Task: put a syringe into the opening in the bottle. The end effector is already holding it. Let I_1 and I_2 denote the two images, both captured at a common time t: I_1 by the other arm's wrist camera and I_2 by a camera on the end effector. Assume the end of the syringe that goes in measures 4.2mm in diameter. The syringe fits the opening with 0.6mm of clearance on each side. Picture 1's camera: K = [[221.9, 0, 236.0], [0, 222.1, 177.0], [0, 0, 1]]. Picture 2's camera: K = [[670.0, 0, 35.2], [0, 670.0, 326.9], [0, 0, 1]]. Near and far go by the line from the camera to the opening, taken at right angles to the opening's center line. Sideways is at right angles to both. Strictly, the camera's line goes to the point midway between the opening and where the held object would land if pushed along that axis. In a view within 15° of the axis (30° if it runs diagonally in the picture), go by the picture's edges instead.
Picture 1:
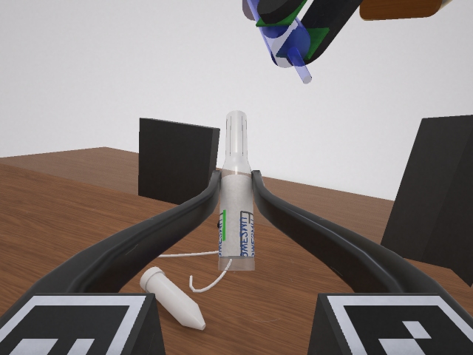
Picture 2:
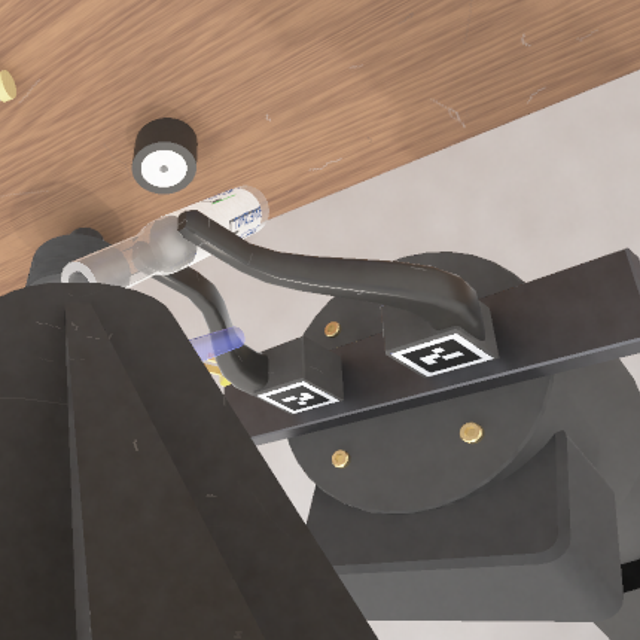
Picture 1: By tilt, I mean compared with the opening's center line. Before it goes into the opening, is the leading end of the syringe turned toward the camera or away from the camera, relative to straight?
toward

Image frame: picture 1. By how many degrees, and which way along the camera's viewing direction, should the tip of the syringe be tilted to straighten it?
8° away from the camera

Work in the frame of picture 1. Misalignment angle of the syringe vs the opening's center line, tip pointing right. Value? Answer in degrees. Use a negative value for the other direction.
10

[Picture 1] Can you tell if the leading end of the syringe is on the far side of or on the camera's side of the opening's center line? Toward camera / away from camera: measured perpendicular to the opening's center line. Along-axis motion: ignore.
camera's side

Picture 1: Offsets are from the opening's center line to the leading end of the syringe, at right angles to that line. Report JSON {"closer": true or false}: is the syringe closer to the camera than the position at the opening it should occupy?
{"closer": true}
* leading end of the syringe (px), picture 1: (307, 79)
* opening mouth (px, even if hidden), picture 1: (236, 117)
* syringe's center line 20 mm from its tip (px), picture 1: (292, 51)
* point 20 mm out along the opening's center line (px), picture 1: (236, 84)
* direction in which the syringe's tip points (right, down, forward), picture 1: [0.14, 0.82, -0.55]
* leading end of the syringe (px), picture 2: (236, 336)
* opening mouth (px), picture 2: (79, 284)
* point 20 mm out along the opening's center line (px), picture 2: (1, 319)
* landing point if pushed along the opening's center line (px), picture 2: (238, 335)
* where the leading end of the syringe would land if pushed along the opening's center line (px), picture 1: (307, 80)

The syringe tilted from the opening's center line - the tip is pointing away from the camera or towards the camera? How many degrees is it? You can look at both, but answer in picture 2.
8 deg towards

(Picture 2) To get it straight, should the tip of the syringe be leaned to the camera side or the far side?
Lean it 8° to the far side.
